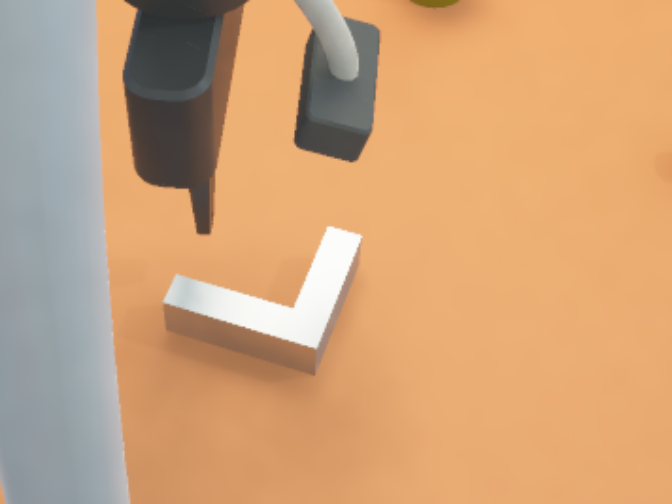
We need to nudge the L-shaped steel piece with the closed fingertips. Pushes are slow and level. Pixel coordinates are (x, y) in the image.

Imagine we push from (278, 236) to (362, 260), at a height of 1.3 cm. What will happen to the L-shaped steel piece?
It slides, and turns clockwise by about 25° (seen from above).
